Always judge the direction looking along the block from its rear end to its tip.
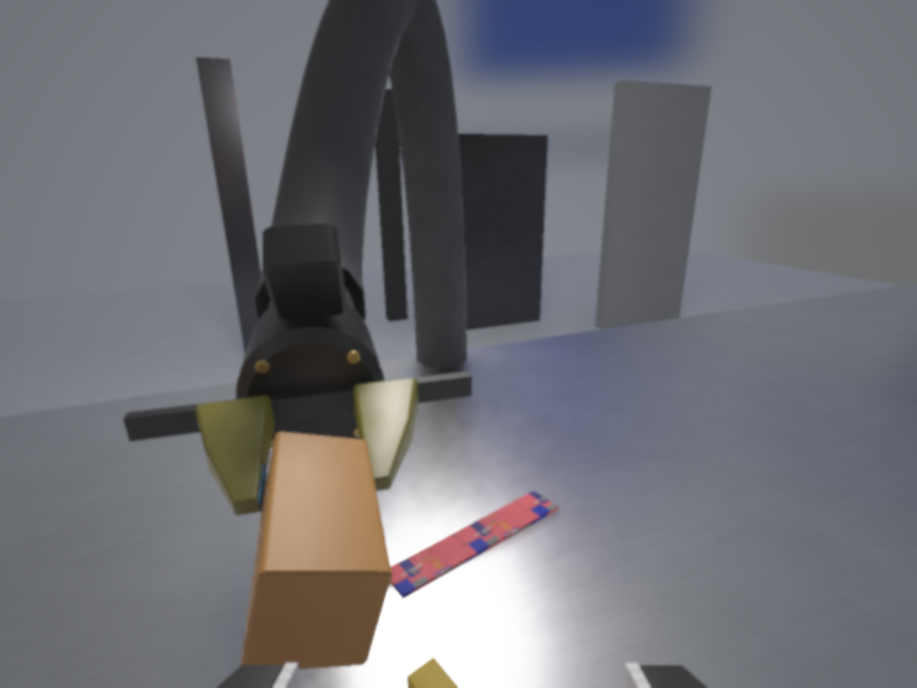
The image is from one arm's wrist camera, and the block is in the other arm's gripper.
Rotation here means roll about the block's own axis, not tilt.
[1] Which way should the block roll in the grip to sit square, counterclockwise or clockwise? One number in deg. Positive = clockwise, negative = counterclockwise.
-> 16
